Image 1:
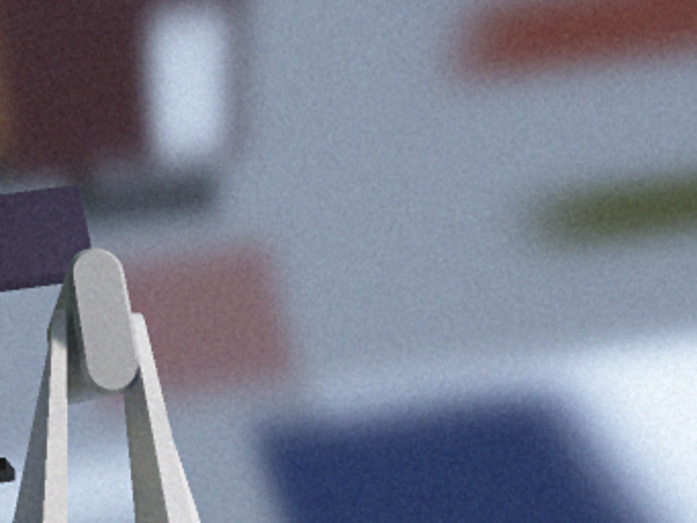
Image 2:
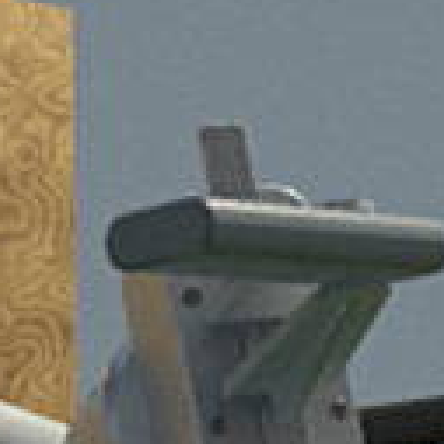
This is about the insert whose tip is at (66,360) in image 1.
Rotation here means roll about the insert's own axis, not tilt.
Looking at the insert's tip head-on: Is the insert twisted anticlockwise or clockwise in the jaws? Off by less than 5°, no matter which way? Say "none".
Clockwise
